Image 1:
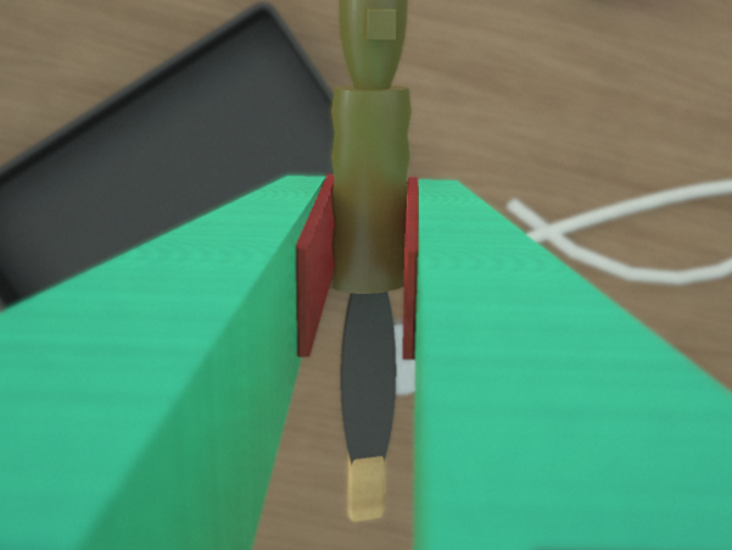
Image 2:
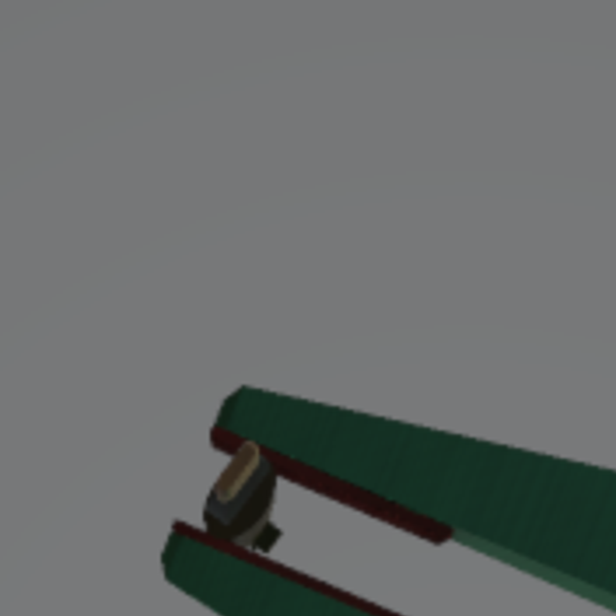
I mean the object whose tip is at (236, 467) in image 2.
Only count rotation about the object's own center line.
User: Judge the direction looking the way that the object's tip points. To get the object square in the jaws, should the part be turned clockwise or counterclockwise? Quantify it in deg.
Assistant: clockwise, 15°
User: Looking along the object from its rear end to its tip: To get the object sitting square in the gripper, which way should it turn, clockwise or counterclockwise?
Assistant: clockwise
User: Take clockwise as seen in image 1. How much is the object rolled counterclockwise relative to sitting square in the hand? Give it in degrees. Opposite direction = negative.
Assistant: 15
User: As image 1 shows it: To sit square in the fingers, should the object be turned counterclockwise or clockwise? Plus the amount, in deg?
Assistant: clockwise, 15°
